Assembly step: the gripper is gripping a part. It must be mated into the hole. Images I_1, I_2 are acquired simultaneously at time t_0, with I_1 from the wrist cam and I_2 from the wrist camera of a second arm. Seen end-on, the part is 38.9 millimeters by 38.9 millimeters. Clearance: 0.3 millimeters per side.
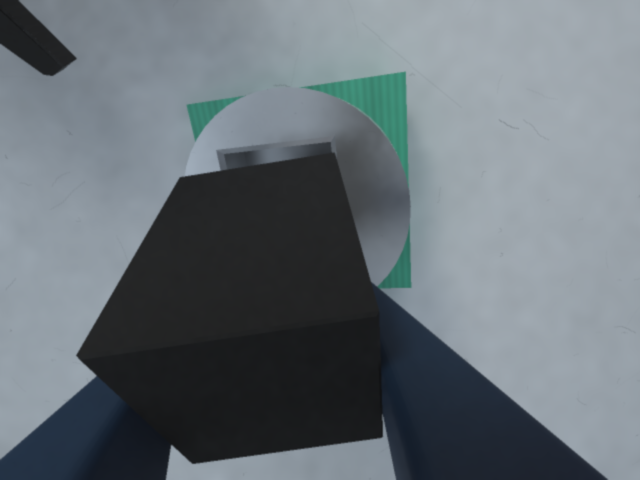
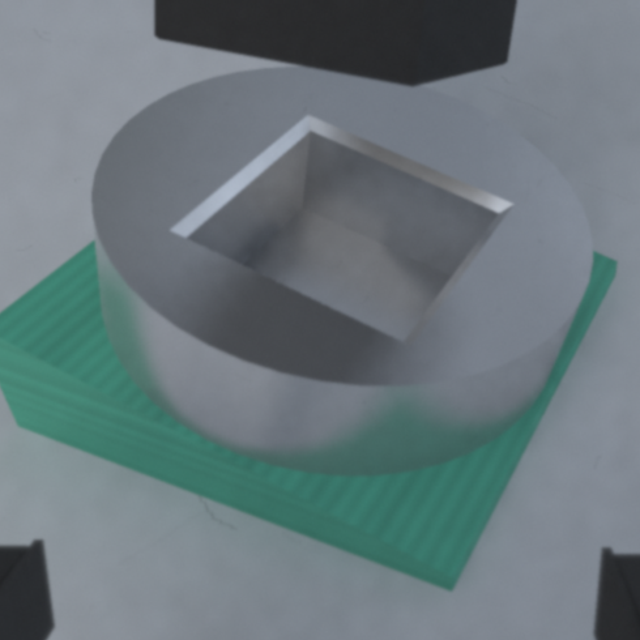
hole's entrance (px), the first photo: (282, 203)
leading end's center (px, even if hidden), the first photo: (274, 226)
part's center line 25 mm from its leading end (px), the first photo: (270, 291)
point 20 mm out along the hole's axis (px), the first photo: (265, 220)
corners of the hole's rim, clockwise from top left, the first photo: (221, 154), (329, 142), (341, 250), (243, 255)
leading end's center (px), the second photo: (344, 53)
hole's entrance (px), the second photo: (353, 216)
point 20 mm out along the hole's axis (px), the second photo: (369, 114)
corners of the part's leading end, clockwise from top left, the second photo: (158, 39), (295, 28), (503, 64), (412, 87)
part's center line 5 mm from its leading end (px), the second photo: (347, 17)
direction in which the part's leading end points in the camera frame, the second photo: [-0.12, 0.90, 0.42]
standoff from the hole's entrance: 28.1 mm
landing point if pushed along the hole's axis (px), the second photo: (324, 203)
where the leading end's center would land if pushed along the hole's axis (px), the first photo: (297, 202)
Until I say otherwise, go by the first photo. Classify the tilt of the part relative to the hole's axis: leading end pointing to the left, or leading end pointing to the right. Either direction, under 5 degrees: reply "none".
left
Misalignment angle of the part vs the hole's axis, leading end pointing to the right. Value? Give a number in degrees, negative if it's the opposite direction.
-13.6
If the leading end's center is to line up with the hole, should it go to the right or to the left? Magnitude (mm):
5.5 mm left
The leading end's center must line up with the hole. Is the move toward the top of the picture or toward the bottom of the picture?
down
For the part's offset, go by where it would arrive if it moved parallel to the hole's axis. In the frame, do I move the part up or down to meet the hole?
down
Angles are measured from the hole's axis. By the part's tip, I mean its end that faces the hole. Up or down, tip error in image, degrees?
Up 16.6°
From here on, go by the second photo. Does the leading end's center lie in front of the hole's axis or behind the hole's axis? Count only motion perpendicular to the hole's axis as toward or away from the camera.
behind
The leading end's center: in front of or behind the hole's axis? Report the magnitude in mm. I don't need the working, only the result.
2.1 mm behind
